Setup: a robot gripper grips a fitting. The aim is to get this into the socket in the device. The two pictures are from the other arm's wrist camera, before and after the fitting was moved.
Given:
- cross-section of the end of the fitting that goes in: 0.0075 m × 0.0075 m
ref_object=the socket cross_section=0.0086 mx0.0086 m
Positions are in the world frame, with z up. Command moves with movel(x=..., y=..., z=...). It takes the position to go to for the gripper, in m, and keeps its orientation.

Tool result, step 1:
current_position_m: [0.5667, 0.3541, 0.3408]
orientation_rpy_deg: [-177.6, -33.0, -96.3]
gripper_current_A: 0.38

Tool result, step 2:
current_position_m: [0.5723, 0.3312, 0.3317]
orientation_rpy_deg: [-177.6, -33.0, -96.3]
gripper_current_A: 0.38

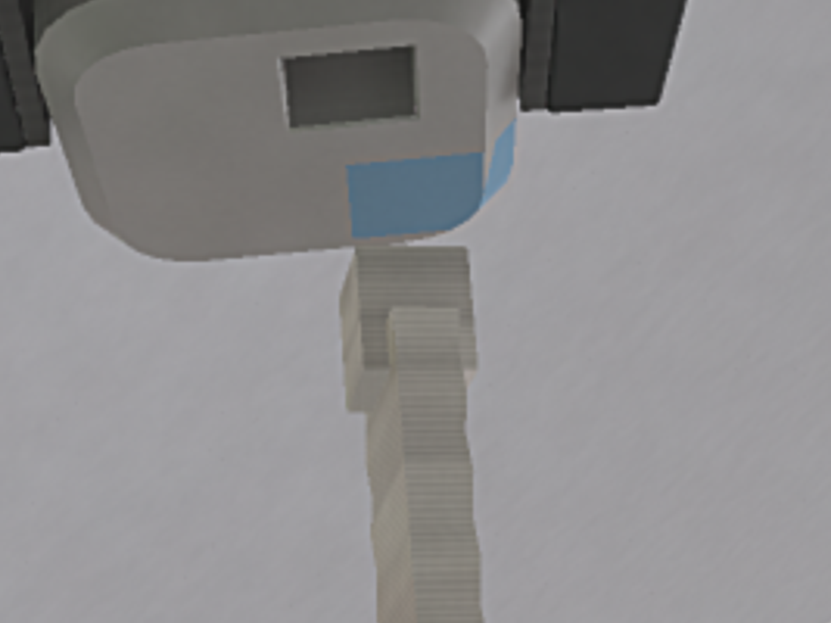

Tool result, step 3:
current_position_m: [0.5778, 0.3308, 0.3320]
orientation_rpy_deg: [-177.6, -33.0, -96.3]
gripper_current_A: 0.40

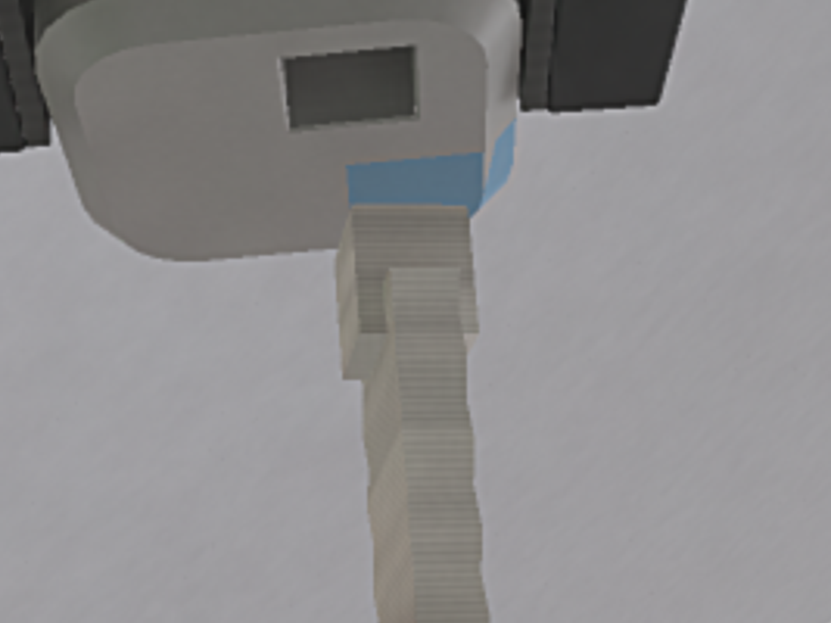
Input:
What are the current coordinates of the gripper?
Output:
[0.5778, 0.3308, 0.3320]
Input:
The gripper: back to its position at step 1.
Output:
movel(x=0.5667, y=0.3541, z=0.3408)
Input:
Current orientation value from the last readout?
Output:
[-177.6, -33.0, -96.3]
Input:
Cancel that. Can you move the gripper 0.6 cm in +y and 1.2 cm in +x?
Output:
movel(x=0.5898, y=0.3368, z=0.3320)
